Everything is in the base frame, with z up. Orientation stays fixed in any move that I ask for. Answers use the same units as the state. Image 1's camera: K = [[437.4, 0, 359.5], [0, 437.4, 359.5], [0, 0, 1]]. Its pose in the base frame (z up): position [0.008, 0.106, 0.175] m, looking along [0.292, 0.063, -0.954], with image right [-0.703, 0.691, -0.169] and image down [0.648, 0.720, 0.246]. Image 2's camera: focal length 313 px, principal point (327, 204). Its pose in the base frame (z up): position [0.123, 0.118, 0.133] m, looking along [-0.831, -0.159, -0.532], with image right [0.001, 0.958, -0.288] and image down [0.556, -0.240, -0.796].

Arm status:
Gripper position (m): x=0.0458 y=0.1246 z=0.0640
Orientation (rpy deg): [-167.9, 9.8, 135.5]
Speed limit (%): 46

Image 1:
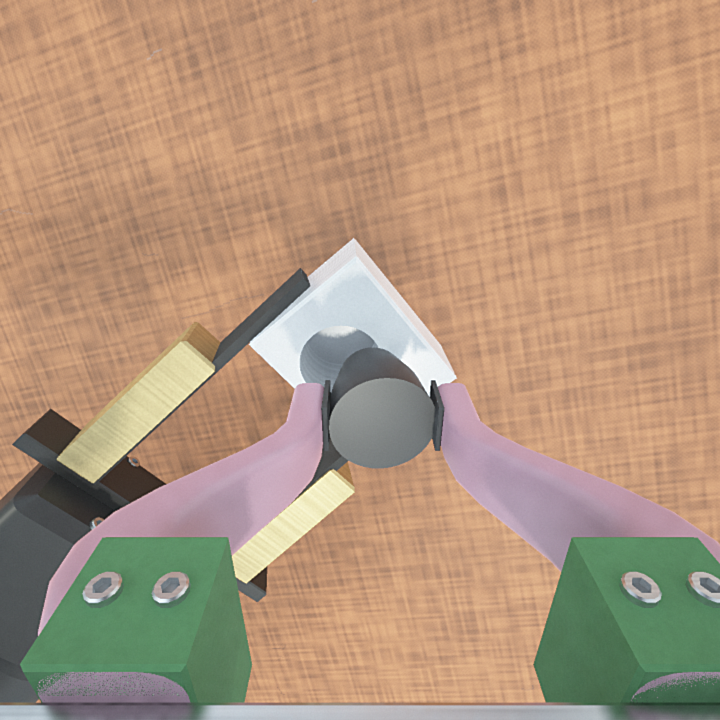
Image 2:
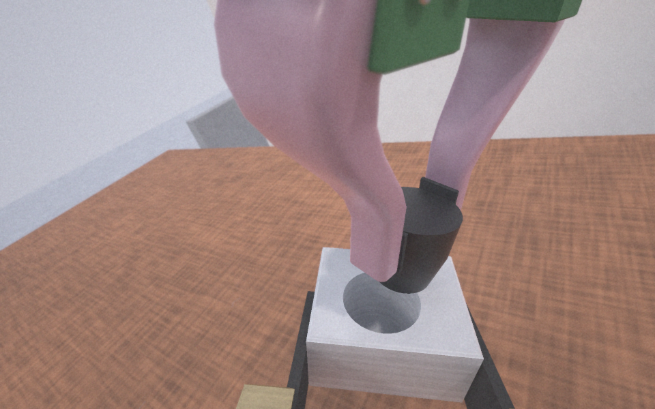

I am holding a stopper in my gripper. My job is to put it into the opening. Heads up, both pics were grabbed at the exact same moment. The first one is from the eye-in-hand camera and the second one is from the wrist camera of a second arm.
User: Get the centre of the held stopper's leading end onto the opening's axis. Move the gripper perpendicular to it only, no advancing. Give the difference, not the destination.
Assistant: x=0.0058 y=-0.0066 z=0.0020
